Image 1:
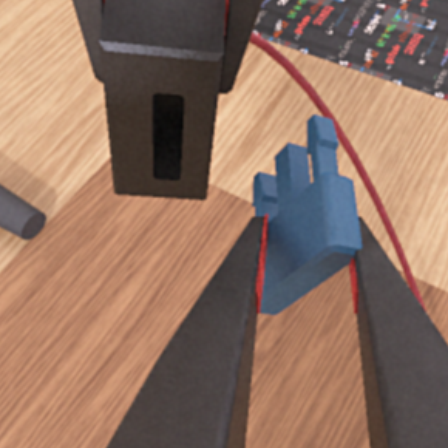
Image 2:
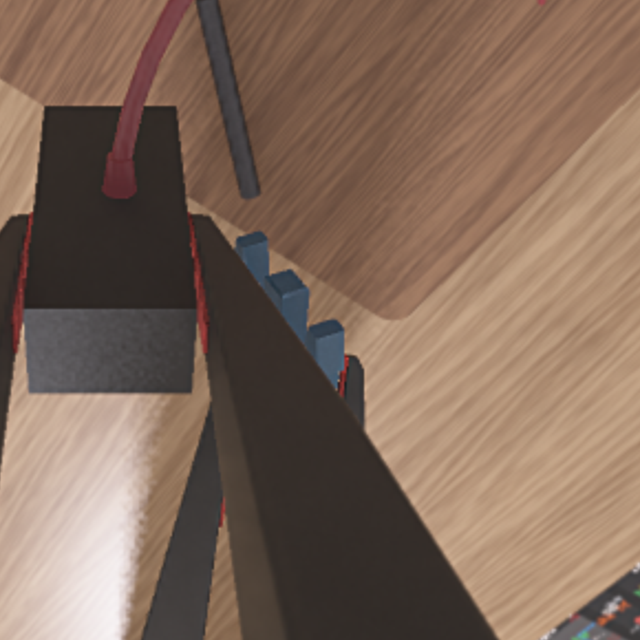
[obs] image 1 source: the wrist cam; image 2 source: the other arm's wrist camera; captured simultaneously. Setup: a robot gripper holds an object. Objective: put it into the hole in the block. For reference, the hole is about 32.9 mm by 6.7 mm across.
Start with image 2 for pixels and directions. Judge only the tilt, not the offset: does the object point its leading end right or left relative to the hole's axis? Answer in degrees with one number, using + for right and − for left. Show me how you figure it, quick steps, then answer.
Leading end at (286, 281)
10 mm back along its center line: (283, 325)
If it were straight, that would be at (280, 326)
The difference has a component of 3.0 px right
At about 5.89 px/mm, that's 3.0 / 5.89 = 0.5 mm
Its tail end leans asin(0.5 / 10) = 3° that way, so its leading end points left
=> -3

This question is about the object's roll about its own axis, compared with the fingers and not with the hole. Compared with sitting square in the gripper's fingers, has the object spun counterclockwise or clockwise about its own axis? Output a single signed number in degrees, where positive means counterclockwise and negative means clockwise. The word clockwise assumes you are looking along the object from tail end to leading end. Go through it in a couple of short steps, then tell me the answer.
Across its leading end, its midline runs from (272, 285) to (300, 276)
Square in the fingers, that would run from (271, 279) to (302, 282)
So it's rolled about 31° clockwise
=> -31

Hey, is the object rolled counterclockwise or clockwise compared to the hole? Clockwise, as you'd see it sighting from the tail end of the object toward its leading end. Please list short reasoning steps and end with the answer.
Across its leading end, its midline runs from (272, 285) to (300, 276)
Matched to the hole, that would run from (271, 281) to (302, 280)
So it's rolled about 21° clockwise
=> clockwise
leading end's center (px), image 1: (290, 150)
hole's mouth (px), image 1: (167, 140)
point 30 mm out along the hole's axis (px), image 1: (158, 260)
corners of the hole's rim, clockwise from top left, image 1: (152, 92), (185, 95), (180, 181), (152, 179)
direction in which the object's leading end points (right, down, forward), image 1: [-0.08, -0.88, 0.47]
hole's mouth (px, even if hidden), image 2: (119, 274)
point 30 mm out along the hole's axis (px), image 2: (118, 402)
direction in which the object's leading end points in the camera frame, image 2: [-0.05, -0.79, -0.62]
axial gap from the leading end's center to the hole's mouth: 0.6 mm
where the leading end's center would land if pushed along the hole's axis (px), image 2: (287, 278)
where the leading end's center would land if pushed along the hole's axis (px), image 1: (290, 148)

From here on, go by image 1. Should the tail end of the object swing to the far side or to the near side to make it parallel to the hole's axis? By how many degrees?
near side, 1 deg
